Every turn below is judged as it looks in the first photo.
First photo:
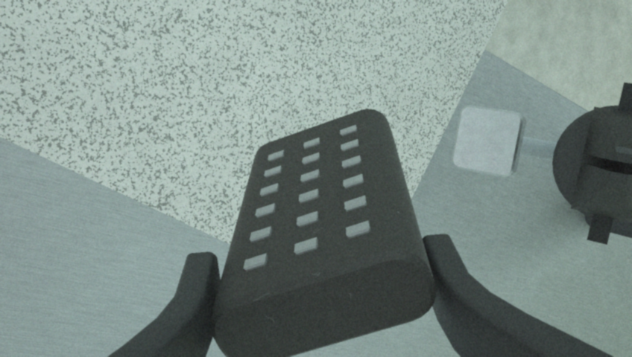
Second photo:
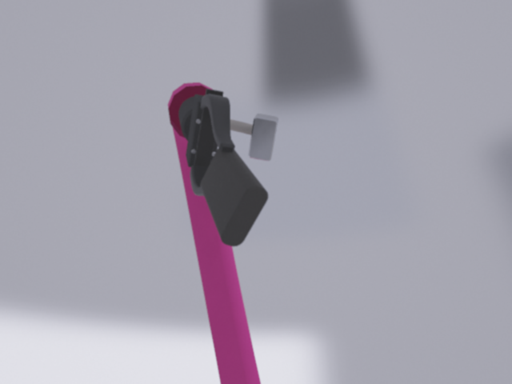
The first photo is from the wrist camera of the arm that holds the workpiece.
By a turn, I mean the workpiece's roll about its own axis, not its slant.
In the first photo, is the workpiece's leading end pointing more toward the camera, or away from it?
Away
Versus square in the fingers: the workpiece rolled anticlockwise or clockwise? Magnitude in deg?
Anticlockwise, 17°
